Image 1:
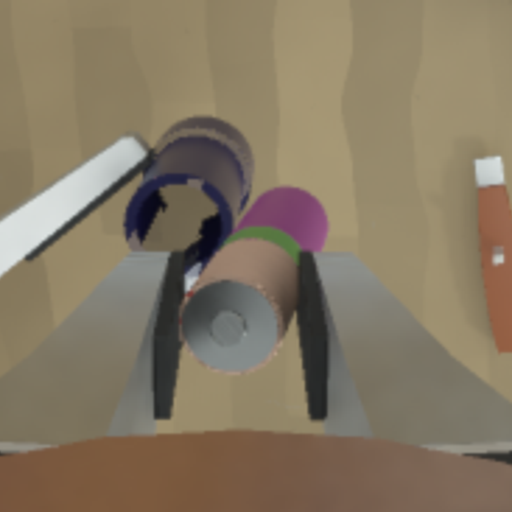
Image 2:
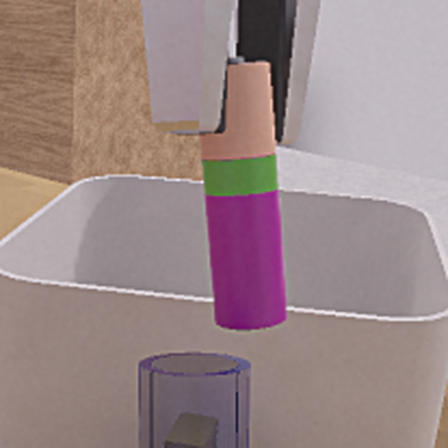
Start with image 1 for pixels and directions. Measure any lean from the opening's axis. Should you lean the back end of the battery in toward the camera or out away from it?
toward
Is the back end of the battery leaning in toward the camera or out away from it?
away
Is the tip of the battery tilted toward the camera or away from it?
toward
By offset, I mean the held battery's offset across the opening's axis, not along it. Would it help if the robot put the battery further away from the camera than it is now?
Yes
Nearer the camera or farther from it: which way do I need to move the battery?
Farther from it.
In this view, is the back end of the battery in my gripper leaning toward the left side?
Yes
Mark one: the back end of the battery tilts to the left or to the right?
left
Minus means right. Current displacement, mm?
-18.8 mm
